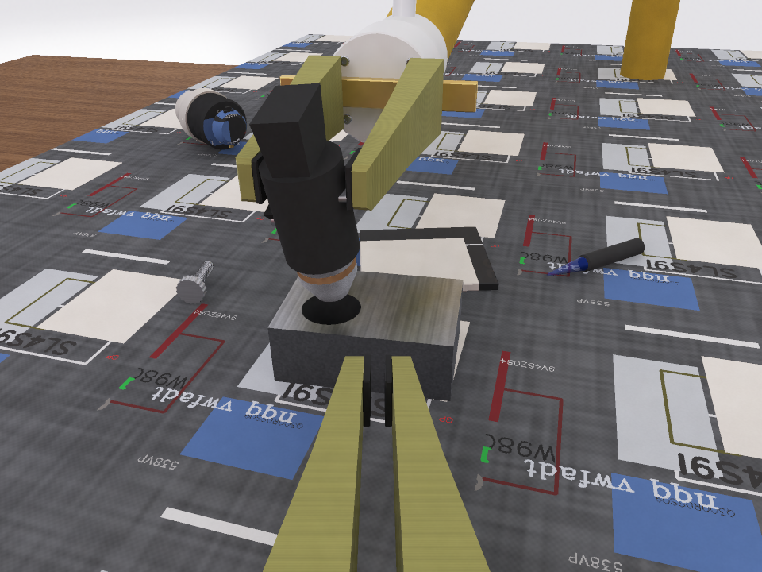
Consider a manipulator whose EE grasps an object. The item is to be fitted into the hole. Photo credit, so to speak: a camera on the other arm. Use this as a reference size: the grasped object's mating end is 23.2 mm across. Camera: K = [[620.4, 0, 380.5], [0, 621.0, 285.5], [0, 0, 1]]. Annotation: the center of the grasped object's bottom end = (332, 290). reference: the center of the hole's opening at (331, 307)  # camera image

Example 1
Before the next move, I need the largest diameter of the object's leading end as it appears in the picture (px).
34
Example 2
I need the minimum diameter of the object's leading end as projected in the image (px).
22
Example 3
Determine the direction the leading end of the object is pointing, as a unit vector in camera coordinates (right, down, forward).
[0.13, 0.75, 0.65]
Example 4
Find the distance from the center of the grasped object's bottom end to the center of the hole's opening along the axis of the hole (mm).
11
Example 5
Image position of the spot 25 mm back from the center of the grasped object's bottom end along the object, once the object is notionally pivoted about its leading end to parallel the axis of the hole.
(329, 234)
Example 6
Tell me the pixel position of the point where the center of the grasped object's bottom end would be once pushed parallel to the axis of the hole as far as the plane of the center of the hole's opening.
(334, 313)
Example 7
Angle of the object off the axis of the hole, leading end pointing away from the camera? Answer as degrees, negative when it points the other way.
+9
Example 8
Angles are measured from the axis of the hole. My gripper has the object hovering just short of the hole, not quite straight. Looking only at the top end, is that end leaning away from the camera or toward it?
Toward the camera.
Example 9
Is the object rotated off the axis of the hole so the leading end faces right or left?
right
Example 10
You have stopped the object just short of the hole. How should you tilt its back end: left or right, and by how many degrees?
Right, 8°
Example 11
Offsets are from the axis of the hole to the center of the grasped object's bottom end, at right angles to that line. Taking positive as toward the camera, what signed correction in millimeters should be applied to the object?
-5 mm
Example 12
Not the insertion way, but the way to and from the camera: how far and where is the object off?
5 mm too close to the camera
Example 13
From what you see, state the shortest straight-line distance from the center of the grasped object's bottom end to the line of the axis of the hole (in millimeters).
5
